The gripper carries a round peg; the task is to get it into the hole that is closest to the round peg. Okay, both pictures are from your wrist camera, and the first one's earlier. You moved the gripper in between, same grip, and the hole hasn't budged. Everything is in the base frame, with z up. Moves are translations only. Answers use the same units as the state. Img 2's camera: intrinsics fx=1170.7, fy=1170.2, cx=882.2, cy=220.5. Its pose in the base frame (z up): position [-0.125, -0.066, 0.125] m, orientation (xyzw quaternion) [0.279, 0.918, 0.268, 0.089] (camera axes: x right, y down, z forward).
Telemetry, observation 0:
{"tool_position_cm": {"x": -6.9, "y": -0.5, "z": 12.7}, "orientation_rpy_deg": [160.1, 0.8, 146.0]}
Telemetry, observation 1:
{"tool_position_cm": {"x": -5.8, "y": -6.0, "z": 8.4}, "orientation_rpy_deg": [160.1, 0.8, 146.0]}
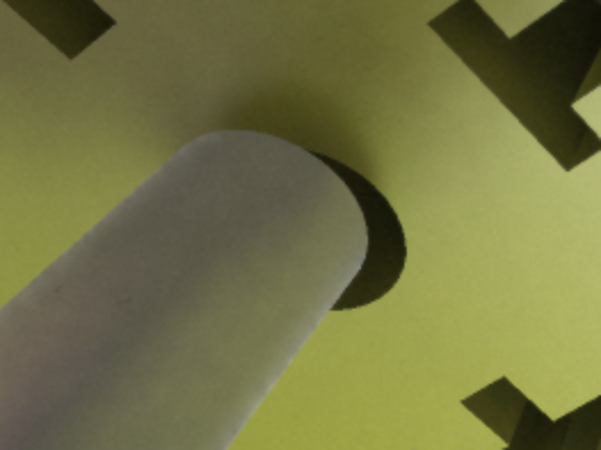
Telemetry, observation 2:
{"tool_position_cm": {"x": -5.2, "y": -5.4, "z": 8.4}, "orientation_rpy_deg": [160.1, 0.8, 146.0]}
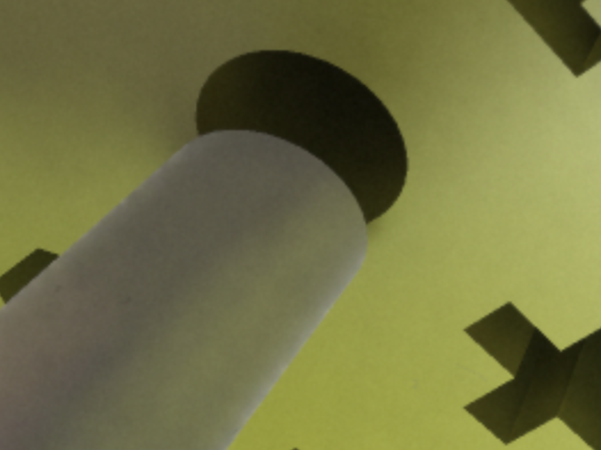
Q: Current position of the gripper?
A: {"x": -5.2, "y": -5.4, "z": 8.4}
